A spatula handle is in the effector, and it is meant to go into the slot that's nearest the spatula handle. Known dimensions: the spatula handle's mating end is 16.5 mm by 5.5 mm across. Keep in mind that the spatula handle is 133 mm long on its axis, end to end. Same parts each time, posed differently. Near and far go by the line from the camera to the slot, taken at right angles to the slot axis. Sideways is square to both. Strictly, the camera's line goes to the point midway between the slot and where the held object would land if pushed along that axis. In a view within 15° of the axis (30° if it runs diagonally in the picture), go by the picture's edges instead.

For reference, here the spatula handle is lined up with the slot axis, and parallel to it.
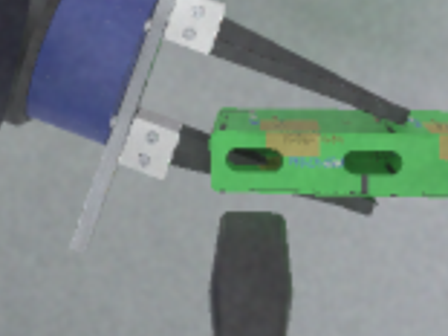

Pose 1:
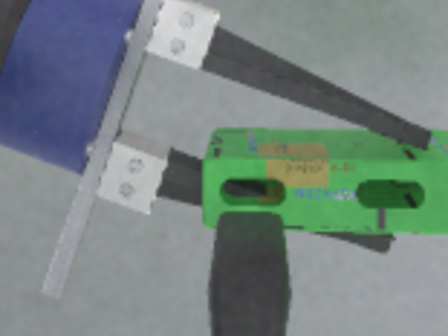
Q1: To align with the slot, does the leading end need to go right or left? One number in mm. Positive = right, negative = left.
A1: 0

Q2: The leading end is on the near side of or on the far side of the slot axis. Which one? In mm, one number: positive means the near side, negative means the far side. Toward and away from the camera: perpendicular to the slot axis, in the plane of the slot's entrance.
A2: 0

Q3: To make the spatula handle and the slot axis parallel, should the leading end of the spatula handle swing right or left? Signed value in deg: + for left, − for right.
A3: -0.4

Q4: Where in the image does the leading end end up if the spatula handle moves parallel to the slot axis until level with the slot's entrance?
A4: (251, 191)

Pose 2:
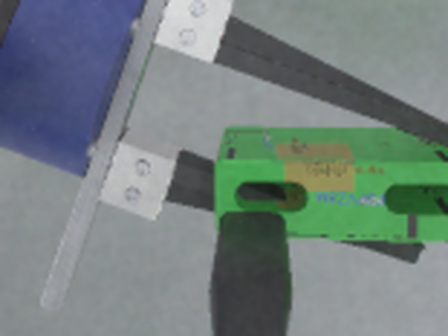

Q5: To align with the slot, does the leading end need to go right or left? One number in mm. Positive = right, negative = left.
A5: 5

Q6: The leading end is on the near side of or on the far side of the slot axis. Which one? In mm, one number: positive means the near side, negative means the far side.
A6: -4

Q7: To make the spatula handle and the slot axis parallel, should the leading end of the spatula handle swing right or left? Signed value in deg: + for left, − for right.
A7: 0.0

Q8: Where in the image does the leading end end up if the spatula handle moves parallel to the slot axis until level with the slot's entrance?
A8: (253, 212)

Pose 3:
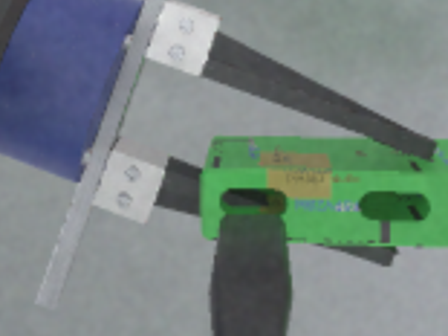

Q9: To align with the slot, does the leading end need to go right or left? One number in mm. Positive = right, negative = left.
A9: 0

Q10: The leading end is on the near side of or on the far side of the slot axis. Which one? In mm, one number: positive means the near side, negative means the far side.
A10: 1

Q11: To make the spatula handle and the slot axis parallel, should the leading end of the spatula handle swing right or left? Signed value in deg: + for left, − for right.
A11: 0.0

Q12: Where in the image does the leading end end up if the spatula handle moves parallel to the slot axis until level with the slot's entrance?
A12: (253, 200)

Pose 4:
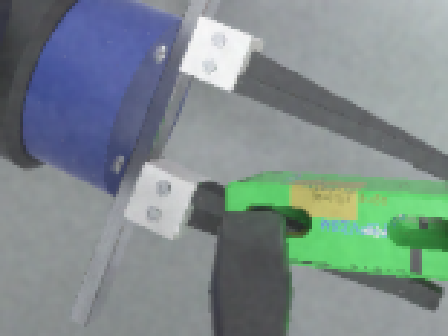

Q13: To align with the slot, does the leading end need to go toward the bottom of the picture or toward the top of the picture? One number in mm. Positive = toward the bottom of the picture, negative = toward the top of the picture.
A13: 3

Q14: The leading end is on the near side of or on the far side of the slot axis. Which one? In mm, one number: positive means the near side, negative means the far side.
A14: -2

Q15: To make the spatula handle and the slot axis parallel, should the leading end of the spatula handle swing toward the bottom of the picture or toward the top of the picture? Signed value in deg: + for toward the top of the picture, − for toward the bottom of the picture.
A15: -15.6

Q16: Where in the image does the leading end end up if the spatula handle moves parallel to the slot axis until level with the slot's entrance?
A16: (264, 212)

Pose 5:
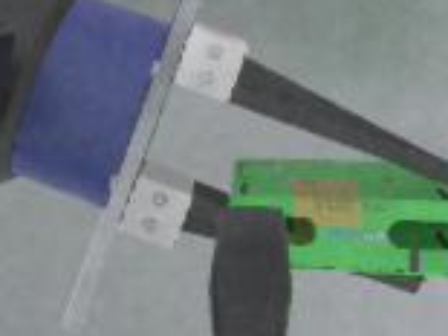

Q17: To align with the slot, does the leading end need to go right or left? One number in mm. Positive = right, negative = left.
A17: 8

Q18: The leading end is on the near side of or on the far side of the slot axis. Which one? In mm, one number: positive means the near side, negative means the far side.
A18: 11

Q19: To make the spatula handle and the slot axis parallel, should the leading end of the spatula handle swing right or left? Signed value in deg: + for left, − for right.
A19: -0.1

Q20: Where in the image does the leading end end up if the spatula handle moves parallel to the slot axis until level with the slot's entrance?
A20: (252, 191)

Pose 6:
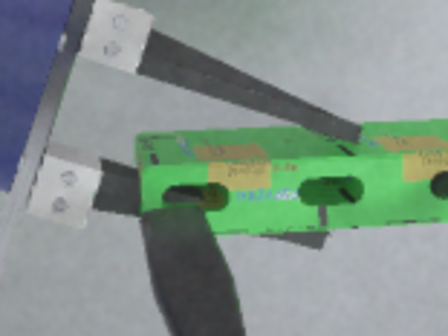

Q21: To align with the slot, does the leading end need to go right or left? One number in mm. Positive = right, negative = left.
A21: 8

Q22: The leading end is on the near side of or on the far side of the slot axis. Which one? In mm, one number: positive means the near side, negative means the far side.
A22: 4

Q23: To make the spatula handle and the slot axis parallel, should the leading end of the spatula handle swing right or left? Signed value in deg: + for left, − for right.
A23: -0.4

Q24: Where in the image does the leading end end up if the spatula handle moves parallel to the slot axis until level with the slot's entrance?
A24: (165, 195)

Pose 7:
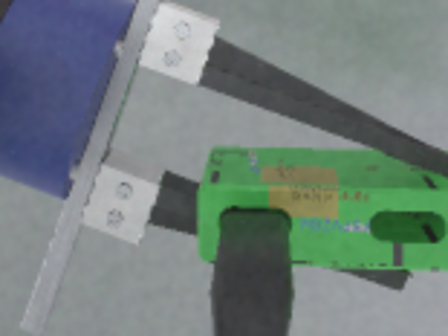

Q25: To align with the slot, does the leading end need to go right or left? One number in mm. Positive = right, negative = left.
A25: 0

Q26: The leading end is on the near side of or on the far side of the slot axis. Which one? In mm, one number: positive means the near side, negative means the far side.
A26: 1

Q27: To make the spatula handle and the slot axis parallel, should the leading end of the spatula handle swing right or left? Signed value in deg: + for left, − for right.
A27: 0.2

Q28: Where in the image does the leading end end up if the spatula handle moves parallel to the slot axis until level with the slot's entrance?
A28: (254, 218)
